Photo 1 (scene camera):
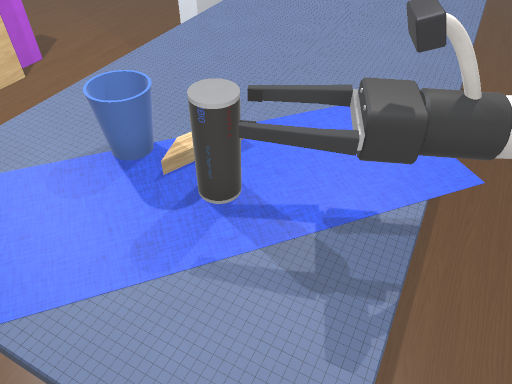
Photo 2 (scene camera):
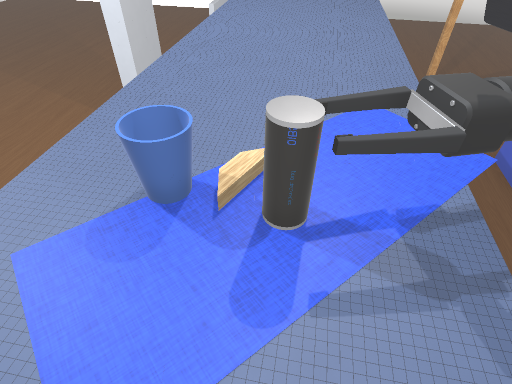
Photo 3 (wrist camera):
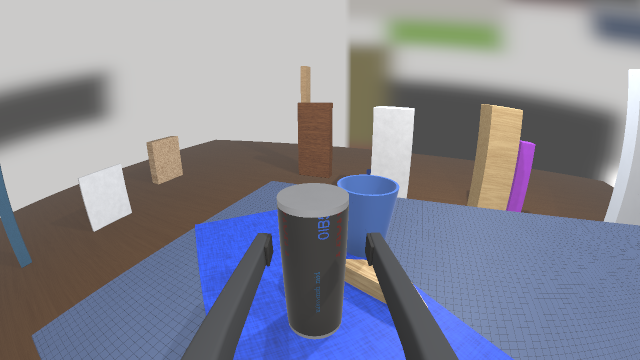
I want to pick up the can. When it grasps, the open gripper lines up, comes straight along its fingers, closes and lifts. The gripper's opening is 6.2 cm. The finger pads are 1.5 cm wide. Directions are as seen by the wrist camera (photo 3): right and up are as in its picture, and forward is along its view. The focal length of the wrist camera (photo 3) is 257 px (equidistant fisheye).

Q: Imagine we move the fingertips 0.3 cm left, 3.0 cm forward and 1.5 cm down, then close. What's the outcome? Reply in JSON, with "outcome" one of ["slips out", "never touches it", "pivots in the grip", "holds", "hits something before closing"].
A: {"outcome": "holds"}

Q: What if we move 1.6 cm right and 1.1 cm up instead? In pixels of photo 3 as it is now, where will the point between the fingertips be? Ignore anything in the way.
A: (344, 227)

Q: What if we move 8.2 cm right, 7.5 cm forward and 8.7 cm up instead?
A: (402, 133)
